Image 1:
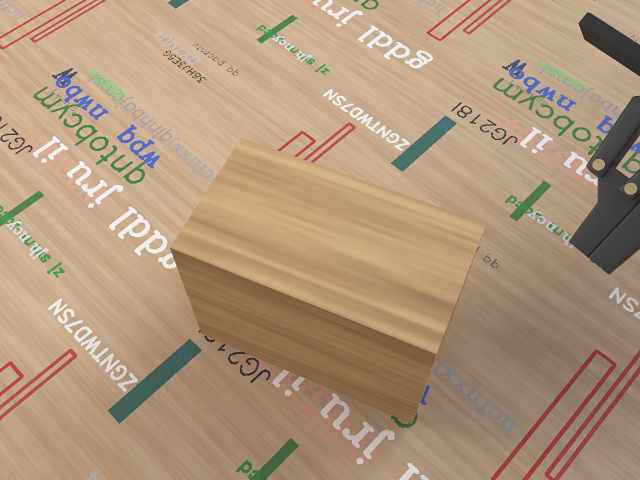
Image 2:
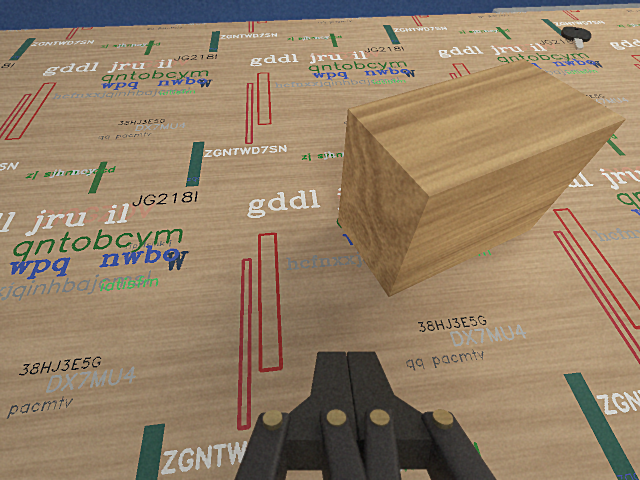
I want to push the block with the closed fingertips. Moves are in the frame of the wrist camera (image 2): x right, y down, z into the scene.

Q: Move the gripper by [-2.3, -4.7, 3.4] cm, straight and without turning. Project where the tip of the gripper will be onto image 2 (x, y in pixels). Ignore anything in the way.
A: [286, 224]

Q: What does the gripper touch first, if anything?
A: Nothing

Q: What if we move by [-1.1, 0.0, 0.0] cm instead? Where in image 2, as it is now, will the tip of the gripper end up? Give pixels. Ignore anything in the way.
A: [312, 363]

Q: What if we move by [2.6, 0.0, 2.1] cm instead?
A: [408, 343]

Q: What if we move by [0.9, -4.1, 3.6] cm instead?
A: [359, 239]

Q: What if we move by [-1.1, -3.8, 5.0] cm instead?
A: [315, 245]

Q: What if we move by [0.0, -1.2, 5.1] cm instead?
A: [337, 300]

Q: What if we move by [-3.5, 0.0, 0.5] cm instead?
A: [242, 358]

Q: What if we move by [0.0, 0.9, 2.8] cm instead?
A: [340, 359]
